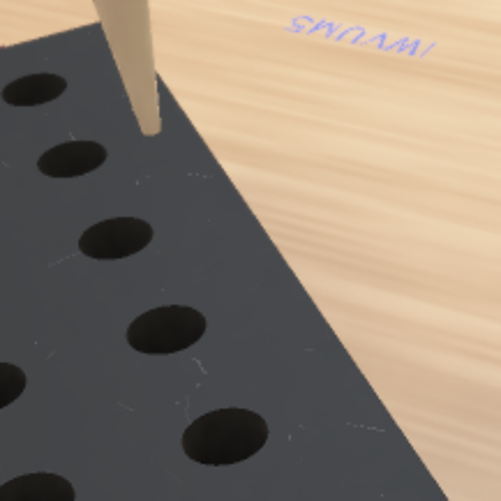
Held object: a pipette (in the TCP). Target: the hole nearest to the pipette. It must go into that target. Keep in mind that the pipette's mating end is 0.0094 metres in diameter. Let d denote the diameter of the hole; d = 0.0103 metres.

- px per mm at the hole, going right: 8.6
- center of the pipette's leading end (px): (151, 130)

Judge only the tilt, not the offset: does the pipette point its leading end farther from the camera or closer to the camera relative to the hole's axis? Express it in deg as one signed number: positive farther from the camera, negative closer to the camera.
0
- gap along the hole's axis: 40.3 mm
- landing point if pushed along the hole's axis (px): (222, 437)
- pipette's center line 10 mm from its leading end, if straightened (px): (129, 36)
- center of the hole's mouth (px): (225, 436)

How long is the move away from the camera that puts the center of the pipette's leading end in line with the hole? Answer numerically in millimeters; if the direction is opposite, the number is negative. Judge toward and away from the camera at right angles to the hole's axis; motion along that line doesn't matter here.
0.1
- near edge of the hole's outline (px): (231, 464)
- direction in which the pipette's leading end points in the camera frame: [0.07, 0.71, 0.70]
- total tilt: 0°
